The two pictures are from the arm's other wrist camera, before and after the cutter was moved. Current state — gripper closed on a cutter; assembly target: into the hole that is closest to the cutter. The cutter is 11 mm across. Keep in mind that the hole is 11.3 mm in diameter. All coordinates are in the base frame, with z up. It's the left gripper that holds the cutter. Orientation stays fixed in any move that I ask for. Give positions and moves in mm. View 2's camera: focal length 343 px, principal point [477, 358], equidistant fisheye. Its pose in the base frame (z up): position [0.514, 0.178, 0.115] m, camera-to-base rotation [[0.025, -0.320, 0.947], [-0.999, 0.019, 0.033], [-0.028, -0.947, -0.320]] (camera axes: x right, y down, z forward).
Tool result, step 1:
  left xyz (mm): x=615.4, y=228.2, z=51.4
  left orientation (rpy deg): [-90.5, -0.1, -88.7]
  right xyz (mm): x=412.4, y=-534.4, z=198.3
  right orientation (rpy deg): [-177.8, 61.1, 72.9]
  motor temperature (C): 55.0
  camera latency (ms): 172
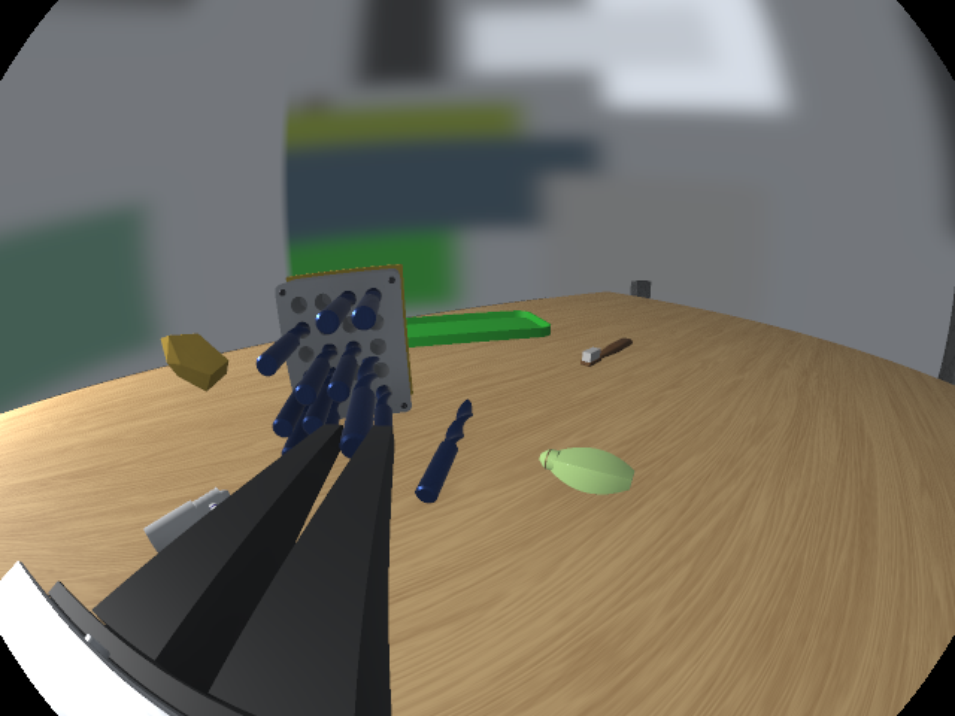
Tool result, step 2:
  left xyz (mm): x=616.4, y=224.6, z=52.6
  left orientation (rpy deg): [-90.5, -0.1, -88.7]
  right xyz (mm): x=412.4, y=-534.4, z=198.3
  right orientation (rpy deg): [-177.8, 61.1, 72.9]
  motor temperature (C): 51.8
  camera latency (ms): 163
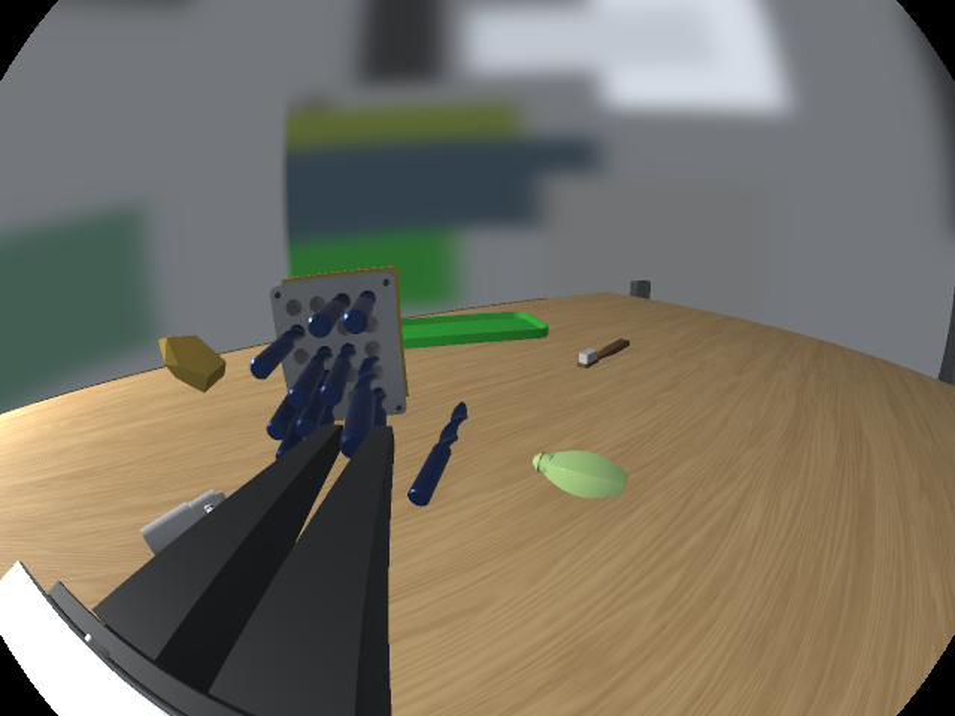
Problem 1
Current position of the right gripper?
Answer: x=412.4, y=-534.4, z=198.3
